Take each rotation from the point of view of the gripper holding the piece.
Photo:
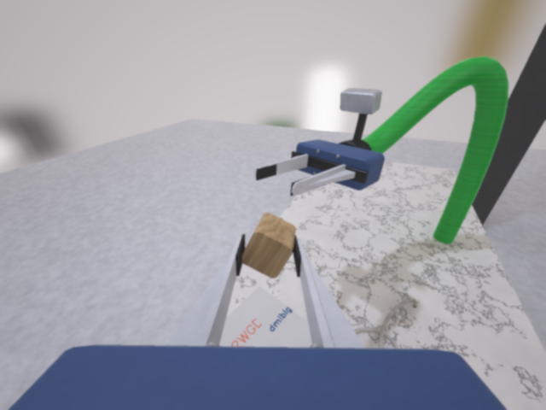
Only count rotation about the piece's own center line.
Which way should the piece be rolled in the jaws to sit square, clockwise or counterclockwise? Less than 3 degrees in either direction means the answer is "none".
Counterclockwise

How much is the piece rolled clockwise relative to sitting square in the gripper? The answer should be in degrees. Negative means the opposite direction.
25
